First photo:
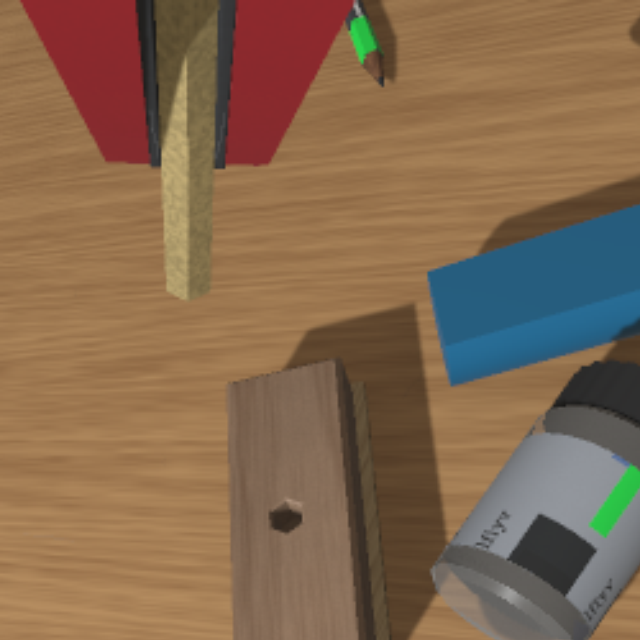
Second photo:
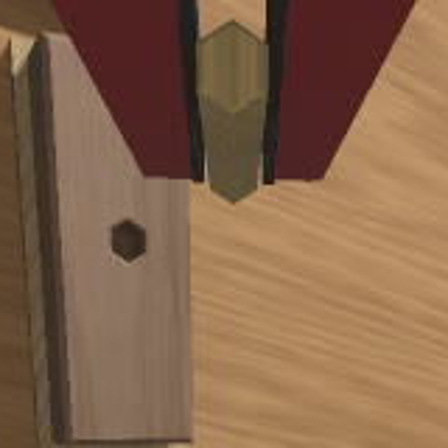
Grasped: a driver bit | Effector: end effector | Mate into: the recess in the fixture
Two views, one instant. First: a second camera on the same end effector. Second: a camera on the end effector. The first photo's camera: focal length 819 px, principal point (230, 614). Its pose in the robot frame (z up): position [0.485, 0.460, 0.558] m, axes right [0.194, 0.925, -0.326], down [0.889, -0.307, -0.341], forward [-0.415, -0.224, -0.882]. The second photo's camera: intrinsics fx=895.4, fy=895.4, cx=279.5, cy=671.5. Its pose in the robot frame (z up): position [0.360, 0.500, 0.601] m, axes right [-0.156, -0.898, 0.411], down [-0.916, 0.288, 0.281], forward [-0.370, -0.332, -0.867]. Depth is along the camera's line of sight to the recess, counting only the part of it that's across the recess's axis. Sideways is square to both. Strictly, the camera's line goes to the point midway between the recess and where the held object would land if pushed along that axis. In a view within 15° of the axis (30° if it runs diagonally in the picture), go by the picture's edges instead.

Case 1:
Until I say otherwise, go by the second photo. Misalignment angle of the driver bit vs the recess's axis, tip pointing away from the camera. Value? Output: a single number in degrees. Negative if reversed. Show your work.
Tip at (233, 175)
30 mm back along its center line: (232, 117)
If it were straight, that would be at (323, 125)
The difference has a component of 73.4 px nearer to the camera
At about 7.59 px/mm, that's 73.4 / 7.59 = 9.7 mm
Its back end leans asin(9.7 / 30) = 19° that way, so its tip points further from the camera
Answer: 19
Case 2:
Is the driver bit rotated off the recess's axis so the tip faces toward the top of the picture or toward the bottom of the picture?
down
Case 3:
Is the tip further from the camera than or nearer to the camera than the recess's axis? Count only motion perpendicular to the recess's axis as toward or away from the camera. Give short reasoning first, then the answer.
The second photo: tip at (233, 175), recess at (128, 241)
The first photo: tip at (188, 284), recess at (286, 515)
Let g be the gap along the axis, d the offset away from the second photo's camera, and s the offset downward in the second photo
s ≈ -1.5 mm
In the second photo it looks 18.6 mm out along the axis: 0.3 g + 0.96 d + 0.01 s = 18.6
In the first photo it looks 40.8 mm out along the axis: 0.52 g - 0.06 d + 0.85 s = 40.8
Solving: g = 80.3 mm, d = -5.7 mm
Answer: nearer
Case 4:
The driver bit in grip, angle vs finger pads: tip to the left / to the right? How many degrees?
0 degrees
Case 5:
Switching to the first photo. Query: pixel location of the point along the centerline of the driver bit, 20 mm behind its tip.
(187, 179)
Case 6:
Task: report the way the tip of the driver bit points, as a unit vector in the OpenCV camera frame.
[-0.04, 0.37, 0.93]
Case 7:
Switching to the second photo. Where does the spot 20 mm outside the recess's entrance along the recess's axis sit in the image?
(153, 228)
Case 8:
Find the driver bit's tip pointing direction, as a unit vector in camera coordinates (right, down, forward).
[-0.05, -0.30, 0.95]
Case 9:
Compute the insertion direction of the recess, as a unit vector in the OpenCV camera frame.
[-0.41, -0.28, 0.87]
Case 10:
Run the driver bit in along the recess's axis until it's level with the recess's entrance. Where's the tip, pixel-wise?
(104, 245)
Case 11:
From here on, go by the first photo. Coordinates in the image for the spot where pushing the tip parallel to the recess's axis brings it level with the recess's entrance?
(307, 507)
